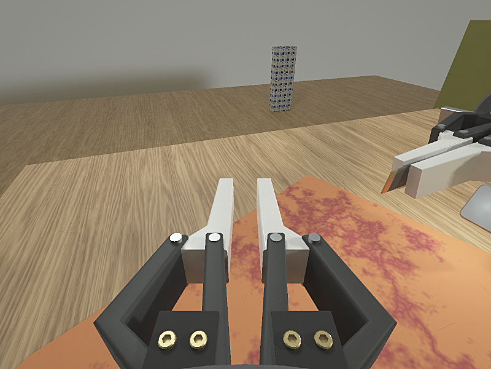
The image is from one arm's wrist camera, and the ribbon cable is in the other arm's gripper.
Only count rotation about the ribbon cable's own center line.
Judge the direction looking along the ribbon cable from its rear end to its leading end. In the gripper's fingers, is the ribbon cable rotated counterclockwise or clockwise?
counterclockwise

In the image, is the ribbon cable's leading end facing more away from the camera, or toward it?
toward

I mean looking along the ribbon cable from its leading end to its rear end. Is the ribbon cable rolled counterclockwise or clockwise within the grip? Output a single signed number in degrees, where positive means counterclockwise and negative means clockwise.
-15.2

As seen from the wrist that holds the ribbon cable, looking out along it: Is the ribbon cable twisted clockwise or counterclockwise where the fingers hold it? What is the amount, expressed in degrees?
15.2° counterclockwise

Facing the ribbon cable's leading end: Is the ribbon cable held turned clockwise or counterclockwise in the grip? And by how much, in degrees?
15.2° clockwise
